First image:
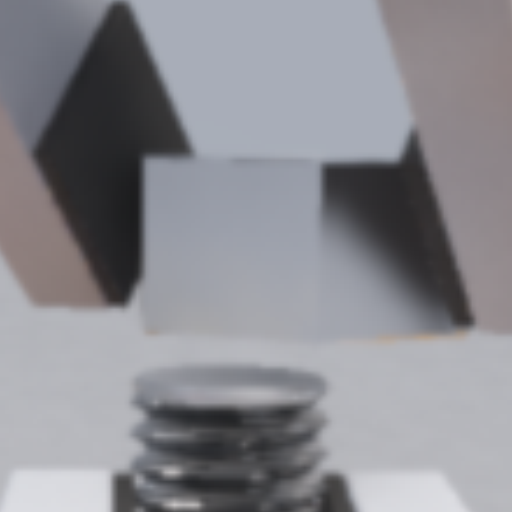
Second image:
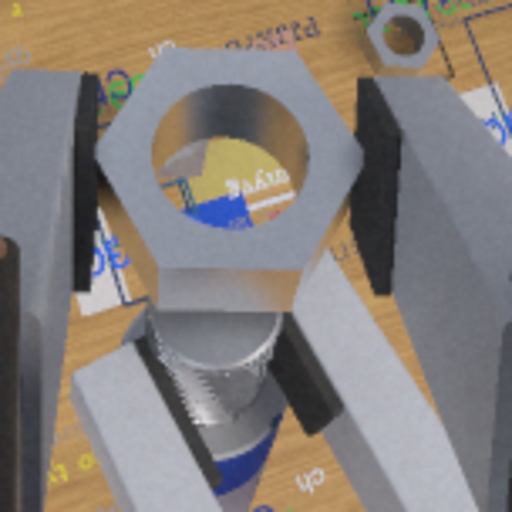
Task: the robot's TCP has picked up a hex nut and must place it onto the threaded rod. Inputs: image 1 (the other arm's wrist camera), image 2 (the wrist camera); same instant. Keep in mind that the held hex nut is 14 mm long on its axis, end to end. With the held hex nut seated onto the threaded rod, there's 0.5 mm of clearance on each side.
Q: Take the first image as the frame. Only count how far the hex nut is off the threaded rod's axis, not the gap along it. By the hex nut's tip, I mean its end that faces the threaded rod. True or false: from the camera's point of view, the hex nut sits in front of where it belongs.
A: False

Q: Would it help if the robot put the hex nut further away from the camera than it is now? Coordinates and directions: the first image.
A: No

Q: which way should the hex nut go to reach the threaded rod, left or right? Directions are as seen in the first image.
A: left
